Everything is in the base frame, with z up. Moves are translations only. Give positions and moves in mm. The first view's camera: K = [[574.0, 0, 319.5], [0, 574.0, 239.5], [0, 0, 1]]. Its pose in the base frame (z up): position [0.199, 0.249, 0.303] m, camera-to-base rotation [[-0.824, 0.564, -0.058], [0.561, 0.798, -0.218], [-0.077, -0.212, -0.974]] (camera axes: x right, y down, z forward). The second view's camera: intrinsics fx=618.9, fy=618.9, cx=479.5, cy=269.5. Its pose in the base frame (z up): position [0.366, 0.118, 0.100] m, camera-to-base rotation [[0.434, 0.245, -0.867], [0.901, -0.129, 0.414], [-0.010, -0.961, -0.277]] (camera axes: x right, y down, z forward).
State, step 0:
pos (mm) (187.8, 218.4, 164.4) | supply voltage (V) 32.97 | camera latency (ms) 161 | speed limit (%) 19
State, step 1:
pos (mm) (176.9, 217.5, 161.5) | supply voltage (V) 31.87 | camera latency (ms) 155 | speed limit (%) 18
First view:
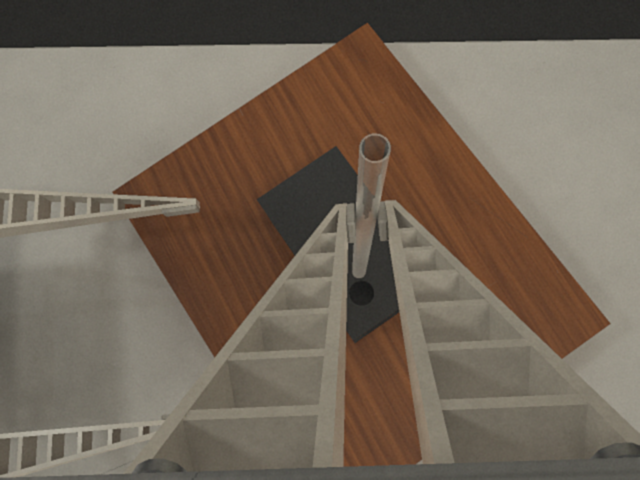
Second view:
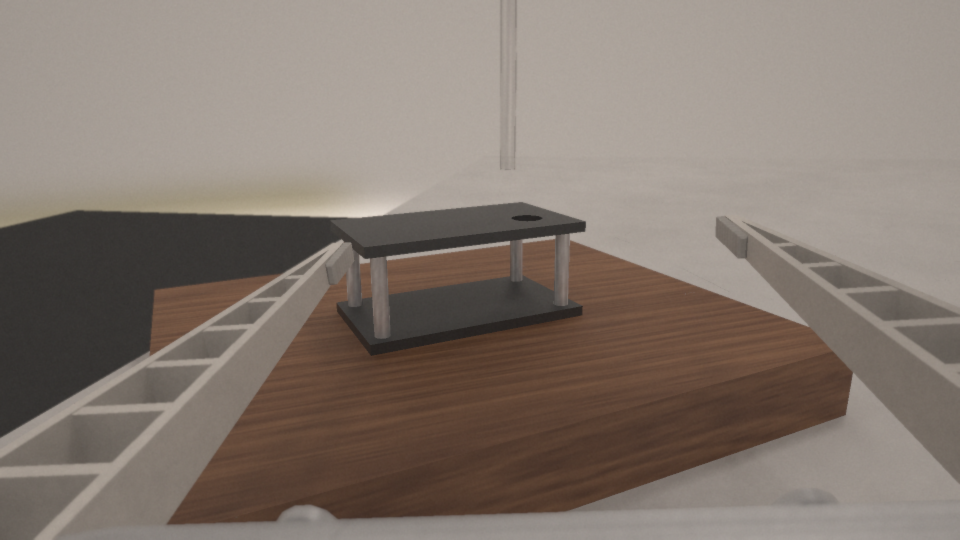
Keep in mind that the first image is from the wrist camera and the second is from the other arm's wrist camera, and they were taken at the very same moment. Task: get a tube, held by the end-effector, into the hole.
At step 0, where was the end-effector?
(187.8, 218.4, 164.4)
